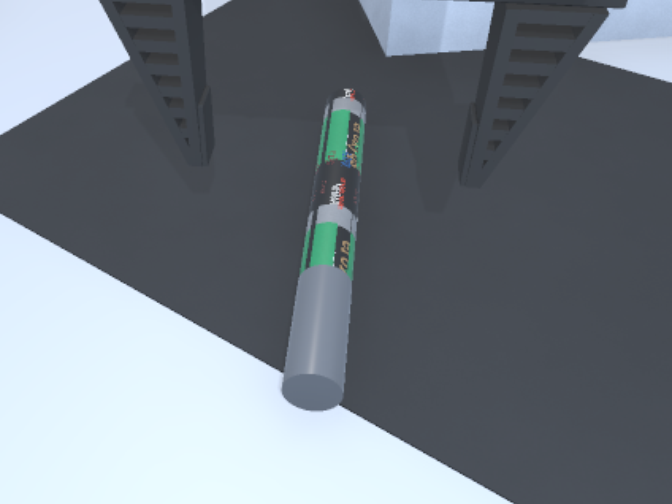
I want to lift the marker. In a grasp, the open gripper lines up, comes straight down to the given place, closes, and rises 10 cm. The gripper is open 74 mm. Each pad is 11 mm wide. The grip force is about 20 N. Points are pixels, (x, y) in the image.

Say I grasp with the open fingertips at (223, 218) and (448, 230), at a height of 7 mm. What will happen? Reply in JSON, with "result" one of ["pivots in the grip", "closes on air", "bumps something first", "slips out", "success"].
{"result": "success"}
